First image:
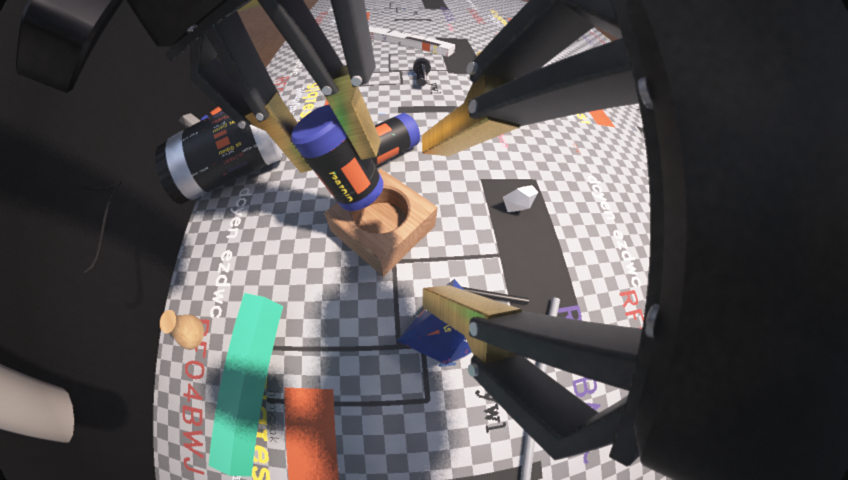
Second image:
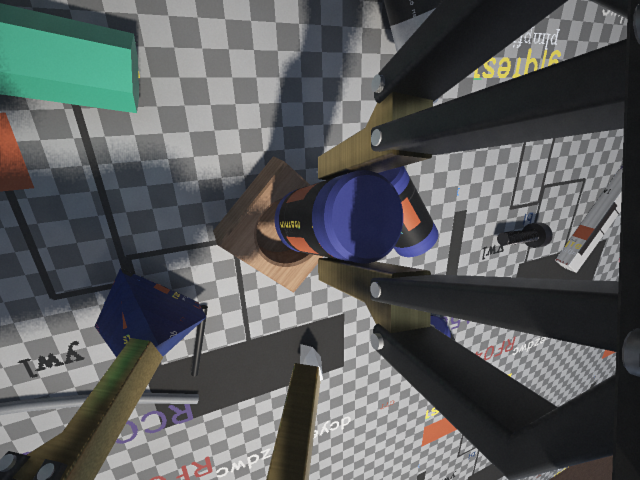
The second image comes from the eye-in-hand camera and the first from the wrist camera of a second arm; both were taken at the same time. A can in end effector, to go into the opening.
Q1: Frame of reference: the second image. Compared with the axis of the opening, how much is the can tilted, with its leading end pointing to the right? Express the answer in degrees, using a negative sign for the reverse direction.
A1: -3
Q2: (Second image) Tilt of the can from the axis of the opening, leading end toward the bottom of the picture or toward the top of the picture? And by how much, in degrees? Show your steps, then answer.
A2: Leading end at (303, 220)
50 mm back along its center line: (352, 217)
If it were straight, that would be at (347, 258)
The difference has a component of 37.5 px toward the top of the picture
At about 2.39 px/mm, that's 37.5 / 2.39 = 15.7 mm
Its tail end leans asin(15.7 / 50) = 18° that way, so its leading end points toward the bottom of the picture
So: 18° down
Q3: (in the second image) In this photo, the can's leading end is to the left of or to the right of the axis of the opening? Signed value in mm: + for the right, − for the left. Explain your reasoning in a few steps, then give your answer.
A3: Leading end at (303, 220), opening at (291, 233)
Gap along the axis ≈ 13.5 mm
Pushed straight in, it lands at (295, 213)
Its miss has a component of 5.1 px to the right
Scale that way ≈ 1.7 px/mm
Offset = 5.1 / 1.7 = 3.0 mm
So: +3.0
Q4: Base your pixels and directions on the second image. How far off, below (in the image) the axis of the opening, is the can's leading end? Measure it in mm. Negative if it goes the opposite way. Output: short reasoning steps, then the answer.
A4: Leading end at (303, 220), opening at (291, 233)
Gap along the axis ≈ 13.5 mm
Pushed straight in, it lands at (295, 213)
Its miss has a component of 18.8 px toward the top of the picture
Scale that way ≈ 1.67 px/mm
Offset = 18.8 / 1.67 = 11.3 mm
So: -11.3
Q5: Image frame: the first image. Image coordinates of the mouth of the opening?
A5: (379, 208)
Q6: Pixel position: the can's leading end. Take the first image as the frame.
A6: (361, 192)
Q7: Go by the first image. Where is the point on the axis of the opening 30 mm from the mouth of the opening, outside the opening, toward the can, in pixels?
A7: (376, 178)
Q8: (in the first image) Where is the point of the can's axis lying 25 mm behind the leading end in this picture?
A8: (344, 166)
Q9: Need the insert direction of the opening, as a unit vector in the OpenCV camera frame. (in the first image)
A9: [-0.05, 0.51, 0.86]
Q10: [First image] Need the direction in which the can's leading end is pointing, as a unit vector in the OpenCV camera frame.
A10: [0.27, 0.52, 0.81]
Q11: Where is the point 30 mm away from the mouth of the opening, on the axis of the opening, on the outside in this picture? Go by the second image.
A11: (310, 253)
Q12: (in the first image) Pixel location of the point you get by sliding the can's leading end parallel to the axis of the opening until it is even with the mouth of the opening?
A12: (363, 205)
